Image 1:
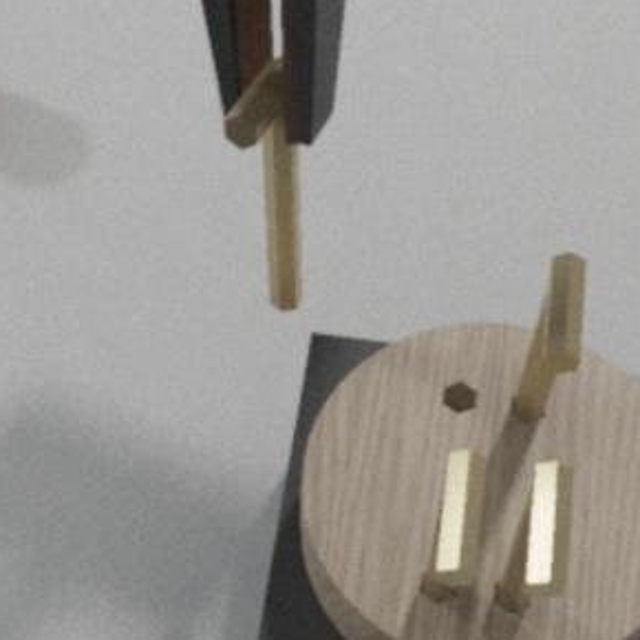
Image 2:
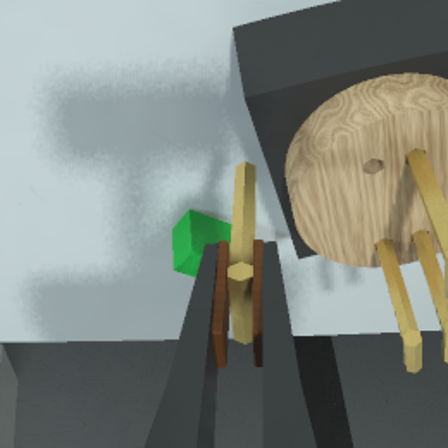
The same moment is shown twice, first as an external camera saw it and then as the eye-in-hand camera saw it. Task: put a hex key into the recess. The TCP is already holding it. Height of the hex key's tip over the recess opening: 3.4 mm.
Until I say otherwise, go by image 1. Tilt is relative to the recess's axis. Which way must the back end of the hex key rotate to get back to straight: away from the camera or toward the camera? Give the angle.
Toward the camera, 14.5°
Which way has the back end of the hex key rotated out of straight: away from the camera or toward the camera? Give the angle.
Away from the camera, 14.5°
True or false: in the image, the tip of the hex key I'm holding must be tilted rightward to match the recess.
False
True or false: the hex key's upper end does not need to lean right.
false
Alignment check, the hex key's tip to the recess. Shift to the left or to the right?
right
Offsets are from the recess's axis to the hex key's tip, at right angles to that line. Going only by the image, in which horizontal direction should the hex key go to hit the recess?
Rightward
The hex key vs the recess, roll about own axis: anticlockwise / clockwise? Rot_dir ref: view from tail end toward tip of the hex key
clockwise
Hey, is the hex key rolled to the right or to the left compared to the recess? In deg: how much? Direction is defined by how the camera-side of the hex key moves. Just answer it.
left, 12.2°
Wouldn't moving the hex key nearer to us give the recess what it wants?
Yes
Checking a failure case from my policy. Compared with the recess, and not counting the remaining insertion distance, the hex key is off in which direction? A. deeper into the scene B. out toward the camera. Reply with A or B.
A
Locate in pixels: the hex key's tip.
[286, 303]
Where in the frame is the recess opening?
[459, 397]
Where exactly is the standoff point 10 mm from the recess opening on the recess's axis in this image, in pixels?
[465, 372]
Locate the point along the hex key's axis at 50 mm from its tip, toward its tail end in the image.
[278, 103]
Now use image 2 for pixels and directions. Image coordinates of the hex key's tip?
[246, 170]
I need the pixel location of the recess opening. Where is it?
[373, 167]
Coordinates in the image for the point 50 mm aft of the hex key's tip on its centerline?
[242, 270]
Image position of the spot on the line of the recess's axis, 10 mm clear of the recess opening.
[380, 187]
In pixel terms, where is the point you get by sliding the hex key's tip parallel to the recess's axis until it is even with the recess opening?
[244, 163]
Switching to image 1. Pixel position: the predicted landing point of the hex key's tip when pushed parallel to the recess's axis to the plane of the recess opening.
[286, 311]
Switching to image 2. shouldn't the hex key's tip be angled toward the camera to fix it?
yes
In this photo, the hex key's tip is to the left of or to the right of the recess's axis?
left
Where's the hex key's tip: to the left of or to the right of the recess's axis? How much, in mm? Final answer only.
left, 41.7 mm
